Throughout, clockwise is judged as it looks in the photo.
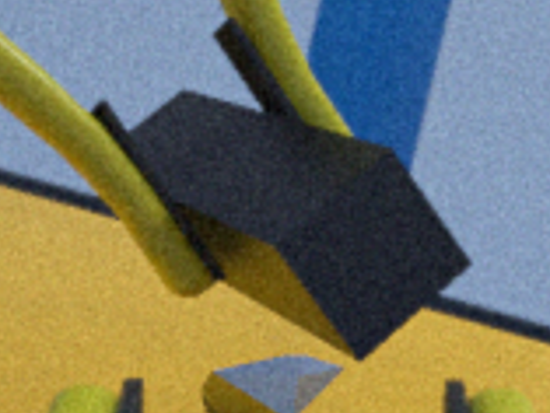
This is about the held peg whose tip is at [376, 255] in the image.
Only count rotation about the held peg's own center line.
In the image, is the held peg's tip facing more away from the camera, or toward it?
toward
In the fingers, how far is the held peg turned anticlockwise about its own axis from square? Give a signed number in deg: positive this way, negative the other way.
5
